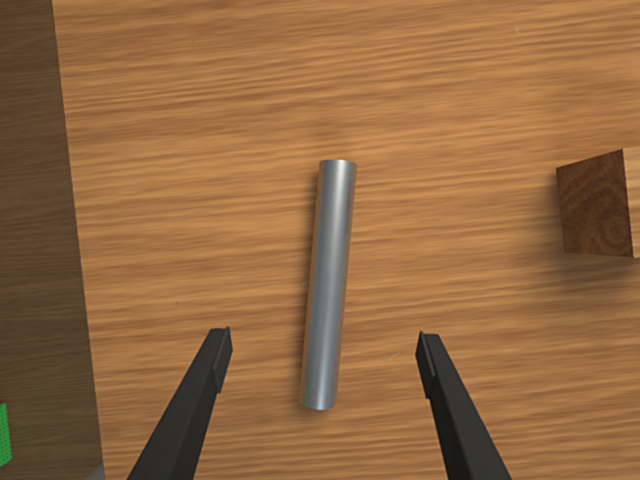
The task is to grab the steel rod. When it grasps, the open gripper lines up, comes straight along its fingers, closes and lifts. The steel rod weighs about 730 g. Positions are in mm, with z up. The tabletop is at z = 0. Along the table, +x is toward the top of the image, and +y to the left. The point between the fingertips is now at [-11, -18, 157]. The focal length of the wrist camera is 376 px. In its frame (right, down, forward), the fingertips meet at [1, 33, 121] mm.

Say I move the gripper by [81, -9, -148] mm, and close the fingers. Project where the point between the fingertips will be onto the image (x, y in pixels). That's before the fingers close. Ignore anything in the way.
[338, 168]

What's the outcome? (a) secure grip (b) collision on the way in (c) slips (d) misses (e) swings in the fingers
e

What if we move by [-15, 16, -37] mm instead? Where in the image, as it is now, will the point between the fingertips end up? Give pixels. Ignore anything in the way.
[286, 350]

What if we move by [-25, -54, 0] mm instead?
[492, 419]

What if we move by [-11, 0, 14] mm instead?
[323, 391]

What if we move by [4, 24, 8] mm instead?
[243, 333]

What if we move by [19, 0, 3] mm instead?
[323, 283]

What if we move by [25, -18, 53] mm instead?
[424, 284]

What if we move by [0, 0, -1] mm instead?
[323, 340]
